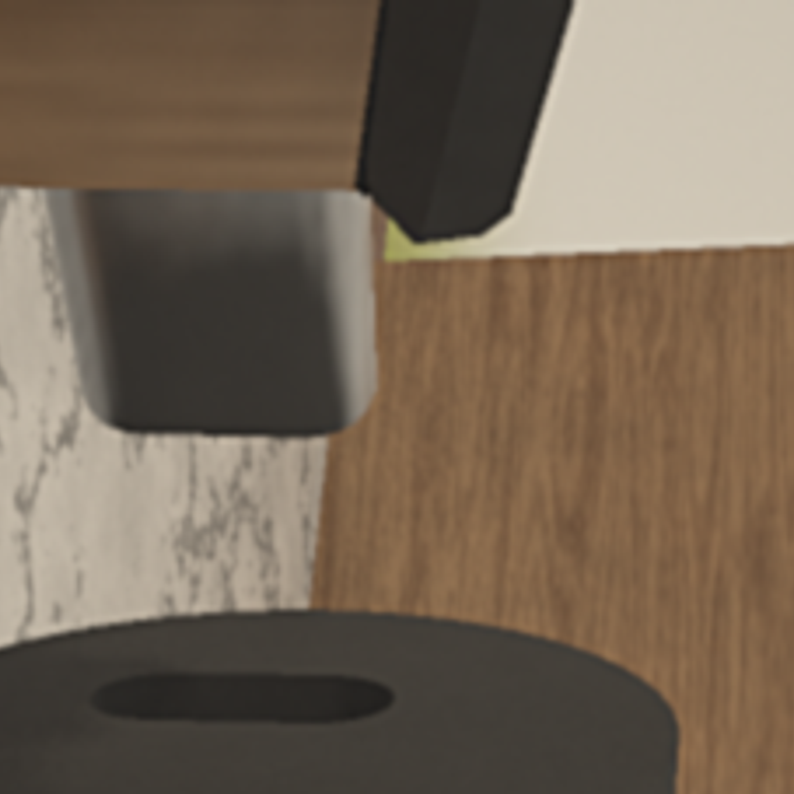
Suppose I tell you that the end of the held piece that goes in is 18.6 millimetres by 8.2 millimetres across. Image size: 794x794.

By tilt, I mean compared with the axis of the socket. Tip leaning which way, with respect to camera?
Away from the camera.
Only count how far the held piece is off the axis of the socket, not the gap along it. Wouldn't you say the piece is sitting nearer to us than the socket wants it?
Yes
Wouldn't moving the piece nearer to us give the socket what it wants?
No
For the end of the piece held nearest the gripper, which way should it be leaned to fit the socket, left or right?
right
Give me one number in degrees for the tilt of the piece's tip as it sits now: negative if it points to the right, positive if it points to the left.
-3°
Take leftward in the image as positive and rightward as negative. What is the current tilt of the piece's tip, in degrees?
-3°
